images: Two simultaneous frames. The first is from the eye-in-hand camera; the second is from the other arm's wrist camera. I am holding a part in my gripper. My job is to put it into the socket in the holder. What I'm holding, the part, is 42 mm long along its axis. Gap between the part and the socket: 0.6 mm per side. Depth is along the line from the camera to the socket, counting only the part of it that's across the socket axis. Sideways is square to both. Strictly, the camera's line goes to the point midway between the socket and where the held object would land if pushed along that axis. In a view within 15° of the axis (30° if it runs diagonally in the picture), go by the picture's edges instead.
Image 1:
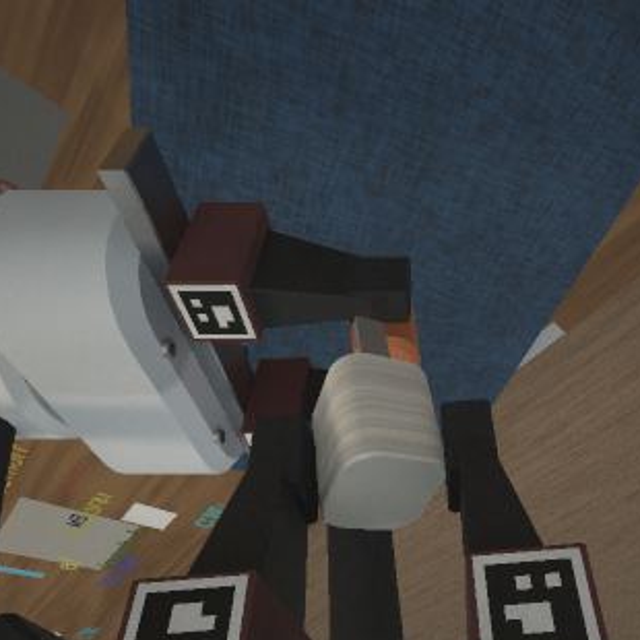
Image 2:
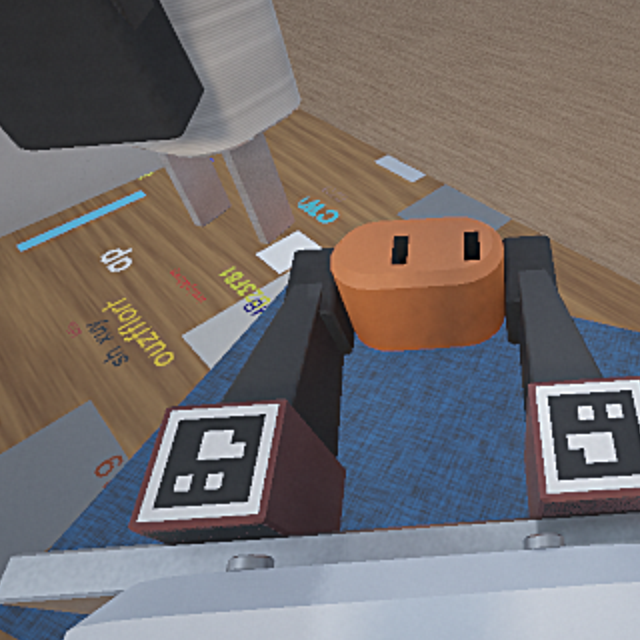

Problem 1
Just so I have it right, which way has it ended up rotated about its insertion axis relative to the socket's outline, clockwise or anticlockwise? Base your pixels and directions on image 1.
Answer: Clockwise

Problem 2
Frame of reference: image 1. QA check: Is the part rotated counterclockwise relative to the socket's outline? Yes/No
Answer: No

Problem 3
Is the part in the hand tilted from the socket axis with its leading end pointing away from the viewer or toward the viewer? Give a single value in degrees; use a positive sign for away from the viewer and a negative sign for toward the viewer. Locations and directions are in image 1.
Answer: 0

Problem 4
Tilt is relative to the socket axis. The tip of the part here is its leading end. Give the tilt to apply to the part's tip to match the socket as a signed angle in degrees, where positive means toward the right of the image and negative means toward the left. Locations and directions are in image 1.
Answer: +4°

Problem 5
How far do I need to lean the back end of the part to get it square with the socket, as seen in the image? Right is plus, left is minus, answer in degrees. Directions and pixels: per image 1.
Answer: -4°

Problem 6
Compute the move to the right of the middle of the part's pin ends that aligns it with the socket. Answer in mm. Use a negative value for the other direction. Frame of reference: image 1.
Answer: 5.8

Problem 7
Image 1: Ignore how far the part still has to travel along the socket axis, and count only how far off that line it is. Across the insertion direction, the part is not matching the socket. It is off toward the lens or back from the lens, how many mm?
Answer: Toward the lens, 28.0 mm.

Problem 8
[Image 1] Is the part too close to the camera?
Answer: Yes.

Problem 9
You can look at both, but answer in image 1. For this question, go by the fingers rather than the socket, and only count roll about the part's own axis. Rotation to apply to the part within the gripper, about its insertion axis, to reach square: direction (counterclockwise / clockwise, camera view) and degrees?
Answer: counterclockwise, 28°

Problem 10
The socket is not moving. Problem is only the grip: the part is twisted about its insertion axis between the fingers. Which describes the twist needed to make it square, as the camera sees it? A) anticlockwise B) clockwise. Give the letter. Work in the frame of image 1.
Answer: A
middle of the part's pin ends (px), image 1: (359, 342)
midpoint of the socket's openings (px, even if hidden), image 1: (386, 395)
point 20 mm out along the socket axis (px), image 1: (390, 451)
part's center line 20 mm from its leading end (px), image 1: (369, 408)
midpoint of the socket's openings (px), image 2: (436, 247)
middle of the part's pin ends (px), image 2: (246, 225)
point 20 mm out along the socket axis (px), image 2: (419, 145)
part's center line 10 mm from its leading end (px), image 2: (220, 166)
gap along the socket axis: 10.3 mm
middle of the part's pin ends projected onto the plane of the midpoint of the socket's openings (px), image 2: (270, 272)
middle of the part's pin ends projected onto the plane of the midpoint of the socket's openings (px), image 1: (358, 312)
